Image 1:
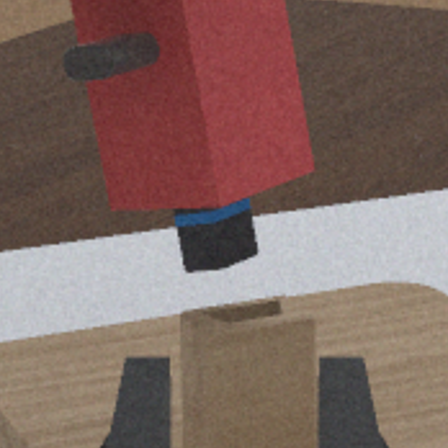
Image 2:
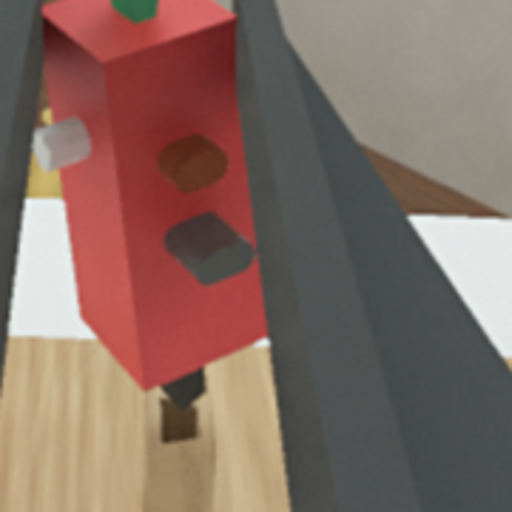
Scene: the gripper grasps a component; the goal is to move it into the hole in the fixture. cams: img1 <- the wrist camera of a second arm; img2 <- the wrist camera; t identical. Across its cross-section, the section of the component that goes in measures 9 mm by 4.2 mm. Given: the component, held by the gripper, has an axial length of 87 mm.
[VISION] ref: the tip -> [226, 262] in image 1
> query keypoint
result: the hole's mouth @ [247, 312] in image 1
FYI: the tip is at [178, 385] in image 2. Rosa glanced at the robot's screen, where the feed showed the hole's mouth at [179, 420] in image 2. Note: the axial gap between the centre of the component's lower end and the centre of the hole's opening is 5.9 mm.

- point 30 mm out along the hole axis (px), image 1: [242, 41]
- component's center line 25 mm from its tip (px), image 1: [184, 34]
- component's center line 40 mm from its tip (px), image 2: [142, 76]
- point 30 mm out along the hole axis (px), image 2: [195, 184]
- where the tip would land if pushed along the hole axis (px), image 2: [175, 431]
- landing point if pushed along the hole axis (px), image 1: [227, 313]

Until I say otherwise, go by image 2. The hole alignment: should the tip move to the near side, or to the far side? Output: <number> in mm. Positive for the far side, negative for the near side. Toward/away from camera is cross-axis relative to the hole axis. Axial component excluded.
2.1

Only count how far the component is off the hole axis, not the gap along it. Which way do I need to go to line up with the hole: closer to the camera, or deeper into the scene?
Deeper into the scene.

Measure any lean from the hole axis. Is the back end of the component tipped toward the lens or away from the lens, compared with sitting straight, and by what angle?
Toward the lens, 7°

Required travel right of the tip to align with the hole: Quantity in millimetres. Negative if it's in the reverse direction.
0.4

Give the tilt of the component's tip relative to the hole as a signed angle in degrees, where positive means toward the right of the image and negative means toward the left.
+9°

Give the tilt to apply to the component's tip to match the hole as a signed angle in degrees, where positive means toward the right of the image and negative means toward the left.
-9°

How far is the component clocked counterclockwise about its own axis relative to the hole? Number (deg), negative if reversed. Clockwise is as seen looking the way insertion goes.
27

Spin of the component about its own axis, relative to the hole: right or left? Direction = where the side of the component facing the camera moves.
right
